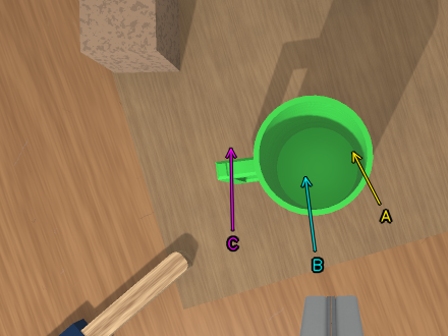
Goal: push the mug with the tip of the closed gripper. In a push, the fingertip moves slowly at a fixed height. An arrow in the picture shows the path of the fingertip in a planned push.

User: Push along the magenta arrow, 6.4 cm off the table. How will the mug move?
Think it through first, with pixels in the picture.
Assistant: The push goes from (232, 230) to (230, 149).
In the picture, it goes mostly up.
The center of mass is at (307, 164). Projected to the push's height, it's at (305, 160).
The push's line passes left of the center of mass.
Pushing up, left of the center of mass, turns it clockwise.
Answer: It slides, and turns clockwise by about 25° (seen from above).
